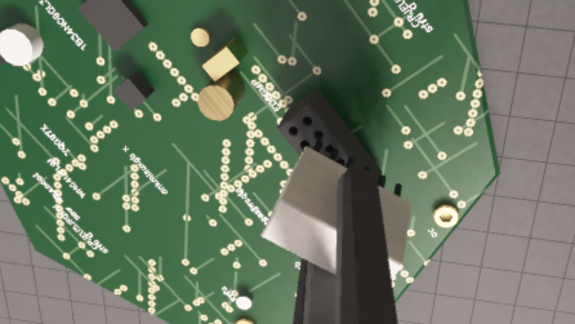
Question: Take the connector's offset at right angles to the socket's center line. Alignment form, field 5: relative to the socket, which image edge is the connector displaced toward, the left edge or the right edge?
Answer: Right edge
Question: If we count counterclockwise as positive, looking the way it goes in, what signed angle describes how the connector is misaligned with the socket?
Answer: 25°
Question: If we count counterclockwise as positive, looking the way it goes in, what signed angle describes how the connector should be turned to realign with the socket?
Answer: -25°
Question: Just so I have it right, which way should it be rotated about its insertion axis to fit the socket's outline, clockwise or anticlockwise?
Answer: Clockwise
